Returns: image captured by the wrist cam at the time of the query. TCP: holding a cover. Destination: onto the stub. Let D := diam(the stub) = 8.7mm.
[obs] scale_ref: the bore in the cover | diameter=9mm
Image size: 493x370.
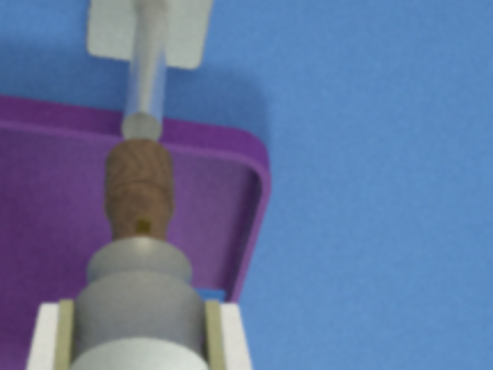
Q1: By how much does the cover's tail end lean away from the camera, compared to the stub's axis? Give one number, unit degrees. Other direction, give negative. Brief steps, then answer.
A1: If it were straight, the cover would be seen about 37° from end-on
It's seen about 39° from end-on
Its tail end leans 39 - 37 = 2° farther from the camera, so its leading end points closer to the camera
Answer: 2
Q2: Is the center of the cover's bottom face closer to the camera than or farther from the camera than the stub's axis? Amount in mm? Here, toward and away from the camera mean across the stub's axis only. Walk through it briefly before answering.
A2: Leading end at (139, 164), stub at (141, 129)
Gap along the axis ≈ 9.0 mm
Pushed straight on, it lands at (141, 139)
Its miss has a component of 10.3 px farther from the camera
Scale that way ≈ 3.82 px/mm
Offset = 10.3 / 3.82 = 2.7 mm
Answer: 2.7 mm farther
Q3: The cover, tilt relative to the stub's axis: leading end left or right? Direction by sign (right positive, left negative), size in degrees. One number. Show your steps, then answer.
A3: Leading end at (139, 164)
50 mm back along its center line: (139, 350)
If it were straight, that would be at (120, 342)
The difference has a component of 19.2 px right
At about 5.89 px/mm, that's 19.2 / 5.89 = 3.3 mm
Its tail end leans asin(3.3 / 50) = 4° that way, so its leading end points left
Answer: -4
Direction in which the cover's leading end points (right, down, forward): [0.00, -0.73, 0.68]
